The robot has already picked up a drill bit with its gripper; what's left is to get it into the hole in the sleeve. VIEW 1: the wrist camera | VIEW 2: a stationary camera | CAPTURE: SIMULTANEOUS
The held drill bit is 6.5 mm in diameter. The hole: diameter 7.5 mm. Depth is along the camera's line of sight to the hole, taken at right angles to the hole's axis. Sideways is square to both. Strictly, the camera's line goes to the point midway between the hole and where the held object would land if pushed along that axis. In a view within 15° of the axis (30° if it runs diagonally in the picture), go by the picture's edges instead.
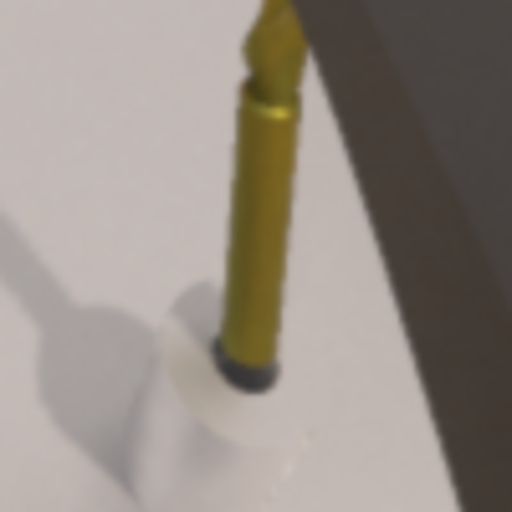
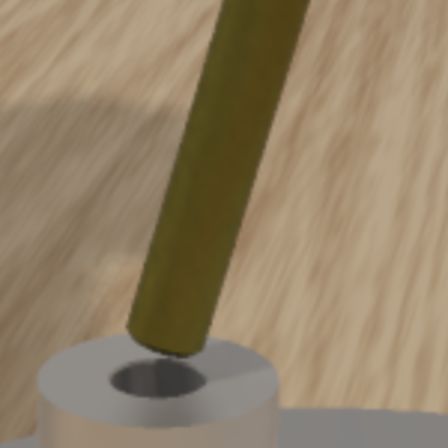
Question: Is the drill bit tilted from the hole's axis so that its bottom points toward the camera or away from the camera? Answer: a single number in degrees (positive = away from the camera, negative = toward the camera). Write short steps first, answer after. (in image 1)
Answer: Bottom at (249, 345)
50 mm back along its center line: (277, 7)
If it were straight, that would be at (363, 121)
The difference has a component of 69.2 px away from the camera
At about 8.16 px/mm, that's 69.2 / 8.16 = 8.5 mm
Its top leans asin(8.5 / 50) = 10° that way, so its bottom points toward the camera
=> -10
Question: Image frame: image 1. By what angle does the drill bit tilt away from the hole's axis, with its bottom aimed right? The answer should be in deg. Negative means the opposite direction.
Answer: +13
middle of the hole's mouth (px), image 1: (246, 359)
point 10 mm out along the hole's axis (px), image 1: (265, 322)
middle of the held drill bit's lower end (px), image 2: (162, 344)
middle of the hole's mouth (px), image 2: (157, 378)
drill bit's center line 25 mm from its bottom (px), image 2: (252, 47)
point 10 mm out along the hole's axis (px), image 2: (157, 261)
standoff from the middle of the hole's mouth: 2.8 mm
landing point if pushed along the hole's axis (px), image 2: (162, 377)
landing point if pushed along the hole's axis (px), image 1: (243, 355)
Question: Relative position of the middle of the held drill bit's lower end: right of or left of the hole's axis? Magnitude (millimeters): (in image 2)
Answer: right, 0.4 mm
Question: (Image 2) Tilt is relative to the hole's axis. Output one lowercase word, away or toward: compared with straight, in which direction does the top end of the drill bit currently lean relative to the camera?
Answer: away
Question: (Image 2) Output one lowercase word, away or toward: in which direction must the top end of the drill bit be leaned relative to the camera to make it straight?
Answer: toward
